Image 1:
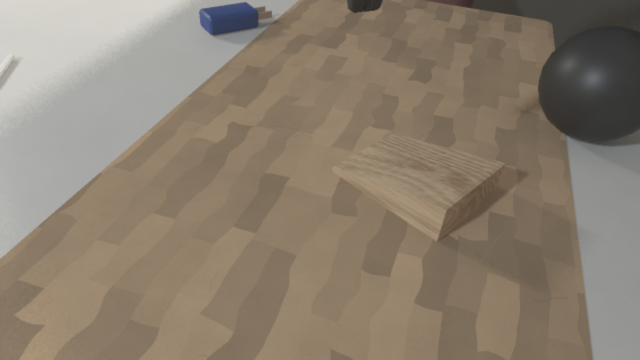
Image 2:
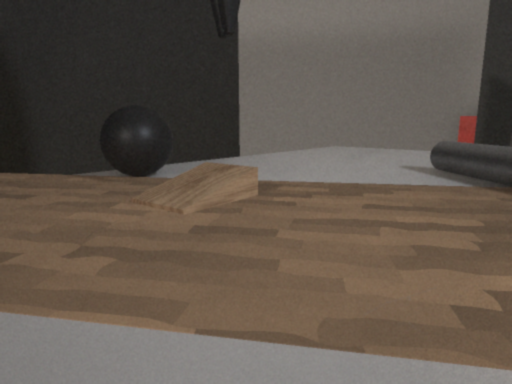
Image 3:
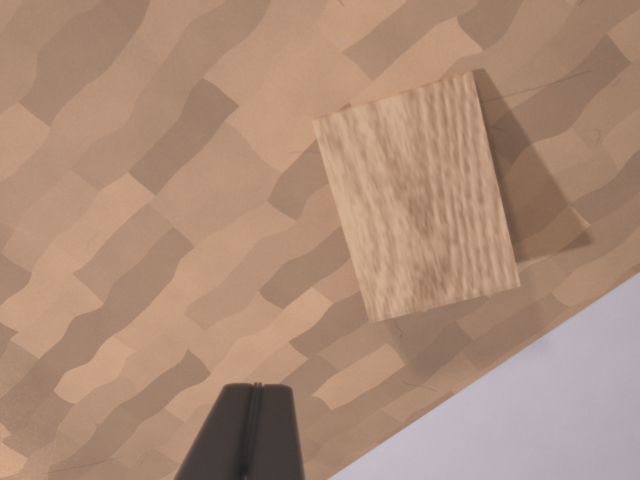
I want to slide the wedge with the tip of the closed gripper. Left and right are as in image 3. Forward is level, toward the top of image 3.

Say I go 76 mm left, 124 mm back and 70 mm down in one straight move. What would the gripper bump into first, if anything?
Nothing
